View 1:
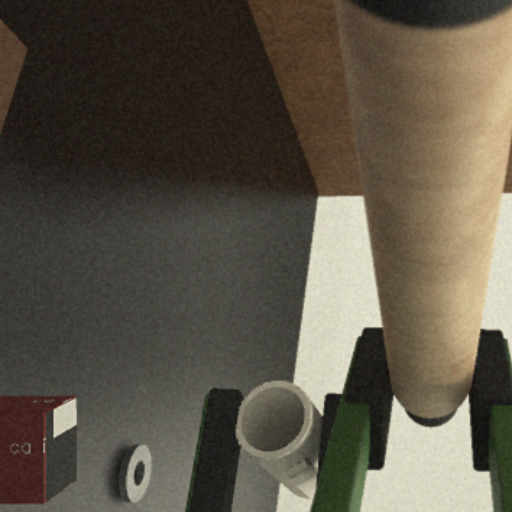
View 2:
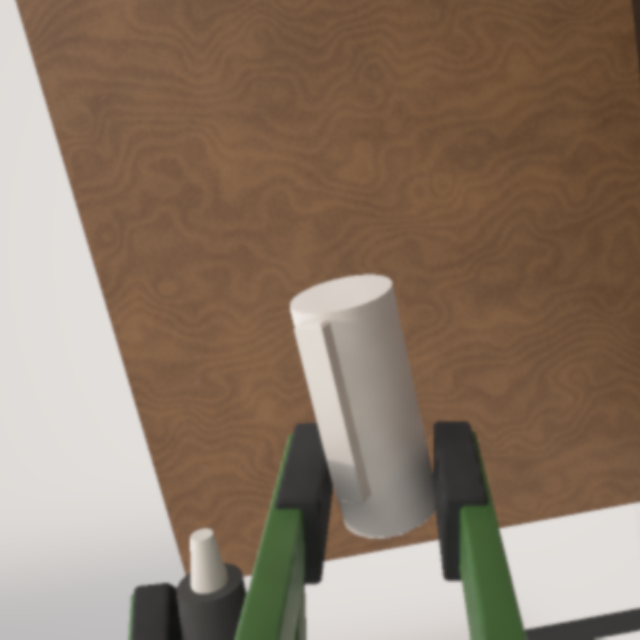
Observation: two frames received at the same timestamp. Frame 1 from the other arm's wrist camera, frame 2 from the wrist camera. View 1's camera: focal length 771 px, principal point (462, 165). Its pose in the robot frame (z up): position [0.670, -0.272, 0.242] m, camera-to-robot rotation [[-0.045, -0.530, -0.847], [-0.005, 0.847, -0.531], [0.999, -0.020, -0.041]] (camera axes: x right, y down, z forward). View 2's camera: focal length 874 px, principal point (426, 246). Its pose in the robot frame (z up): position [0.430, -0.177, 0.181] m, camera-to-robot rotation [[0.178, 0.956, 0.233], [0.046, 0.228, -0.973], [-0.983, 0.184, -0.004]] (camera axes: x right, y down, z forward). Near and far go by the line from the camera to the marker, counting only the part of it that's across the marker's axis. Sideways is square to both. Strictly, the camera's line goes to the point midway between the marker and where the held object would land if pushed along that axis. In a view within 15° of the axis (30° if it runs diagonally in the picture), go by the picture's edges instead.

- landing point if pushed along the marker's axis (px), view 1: (271, 416)
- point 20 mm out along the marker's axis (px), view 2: (182, 427)
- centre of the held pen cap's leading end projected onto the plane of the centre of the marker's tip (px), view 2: (392, 518)
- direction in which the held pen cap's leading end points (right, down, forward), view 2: [0.19, 0.94, 0.27]
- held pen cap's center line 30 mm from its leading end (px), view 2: (354, 349)
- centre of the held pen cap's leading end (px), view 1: (272, 418)
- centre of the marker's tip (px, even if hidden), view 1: (431, 410)
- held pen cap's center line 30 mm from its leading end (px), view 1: (305, 454)
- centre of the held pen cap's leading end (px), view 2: (391, 509)
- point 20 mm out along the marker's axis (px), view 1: (431, 432)
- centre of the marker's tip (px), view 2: (201, 534)
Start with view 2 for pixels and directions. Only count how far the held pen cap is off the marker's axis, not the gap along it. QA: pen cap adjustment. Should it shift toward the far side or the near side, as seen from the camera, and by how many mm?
Far side, 7.4 mm
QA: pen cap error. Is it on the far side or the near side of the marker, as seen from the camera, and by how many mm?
Near side, 7.4 mm
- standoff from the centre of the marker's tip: 1.7 mm
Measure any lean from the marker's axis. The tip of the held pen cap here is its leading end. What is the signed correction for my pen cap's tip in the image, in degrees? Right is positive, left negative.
-6°
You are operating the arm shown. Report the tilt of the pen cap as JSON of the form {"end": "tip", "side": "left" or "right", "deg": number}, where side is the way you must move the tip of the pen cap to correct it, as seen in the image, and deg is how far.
{"end": "tip", "side": "left", "deg": 6}
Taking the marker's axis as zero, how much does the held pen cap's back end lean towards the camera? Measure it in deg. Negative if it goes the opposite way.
+1
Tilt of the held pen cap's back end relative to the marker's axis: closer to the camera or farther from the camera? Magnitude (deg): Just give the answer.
closer, 1°
